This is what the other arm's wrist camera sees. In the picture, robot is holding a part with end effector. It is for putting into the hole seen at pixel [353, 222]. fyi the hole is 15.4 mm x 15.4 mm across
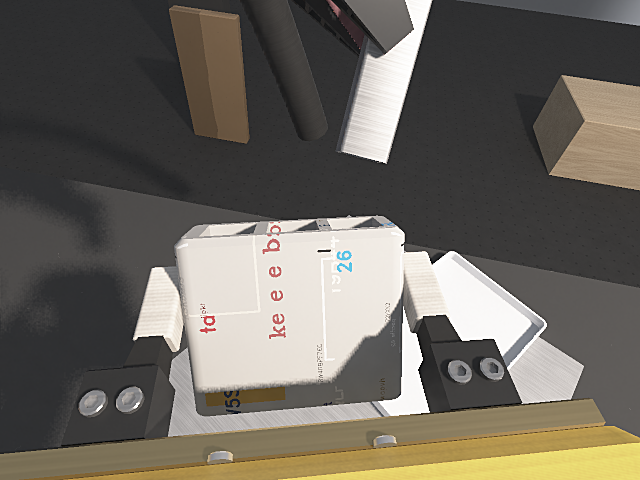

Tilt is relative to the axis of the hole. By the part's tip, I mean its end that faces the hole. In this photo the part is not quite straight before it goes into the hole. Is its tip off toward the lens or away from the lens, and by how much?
Toward the lens, 4°

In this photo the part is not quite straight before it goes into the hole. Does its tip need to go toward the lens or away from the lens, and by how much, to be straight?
Away from the lens, 4°

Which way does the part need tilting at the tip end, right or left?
Right

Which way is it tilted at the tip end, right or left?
left

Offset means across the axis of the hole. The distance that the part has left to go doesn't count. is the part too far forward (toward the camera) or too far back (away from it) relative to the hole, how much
too far back, 7.5 mm

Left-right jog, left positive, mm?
2.2 mm

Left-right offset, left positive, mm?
-2.2 mm

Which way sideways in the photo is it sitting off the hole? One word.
right
